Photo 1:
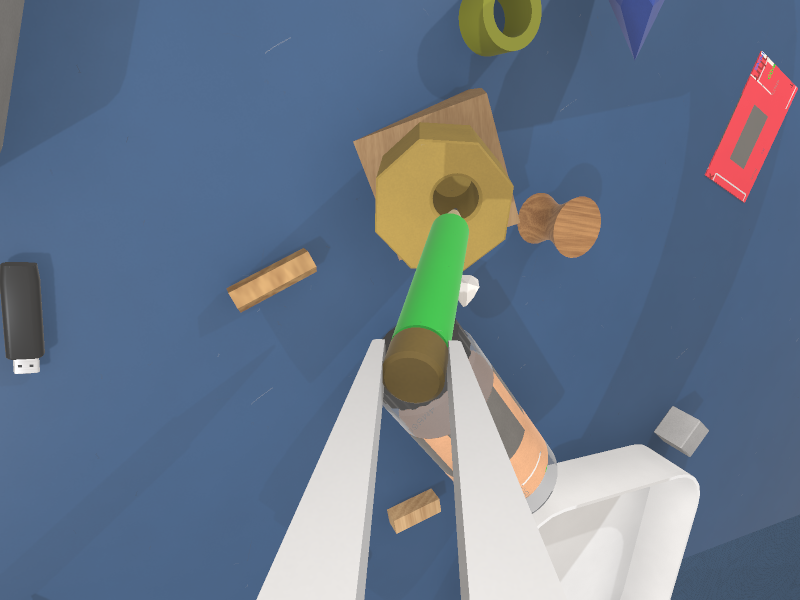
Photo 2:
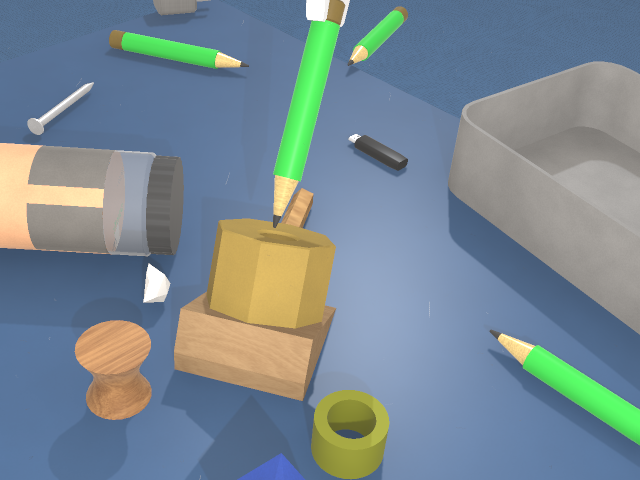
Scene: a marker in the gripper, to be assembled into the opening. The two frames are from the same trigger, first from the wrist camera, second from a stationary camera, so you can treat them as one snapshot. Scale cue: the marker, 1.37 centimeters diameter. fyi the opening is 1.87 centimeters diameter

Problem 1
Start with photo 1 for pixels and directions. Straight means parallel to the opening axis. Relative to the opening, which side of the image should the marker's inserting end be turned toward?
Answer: Left
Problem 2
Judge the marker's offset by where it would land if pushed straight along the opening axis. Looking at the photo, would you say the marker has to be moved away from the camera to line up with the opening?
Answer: No
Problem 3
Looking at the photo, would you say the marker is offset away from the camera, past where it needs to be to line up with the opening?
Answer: Yes
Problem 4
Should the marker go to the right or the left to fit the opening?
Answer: It should go to the right.
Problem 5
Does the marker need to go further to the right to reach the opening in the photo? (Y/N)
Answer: Y
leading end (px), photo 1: (455, 209)
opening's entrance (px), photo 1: (455, 199)
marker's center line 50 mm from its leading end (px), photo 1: (442, 260)
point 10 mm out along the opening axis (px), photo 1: (457, 207)
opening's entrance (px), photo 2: (278, 235)
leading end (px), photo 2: (274, 227)
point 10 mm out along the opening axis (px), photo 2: (282, 214)
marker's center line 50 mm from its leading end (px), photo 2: (300, 125)
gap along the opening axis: 3 mm
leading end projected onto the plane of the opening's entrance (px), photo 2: (273, 233)
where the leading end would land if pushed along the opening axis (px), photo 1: (455, 207)
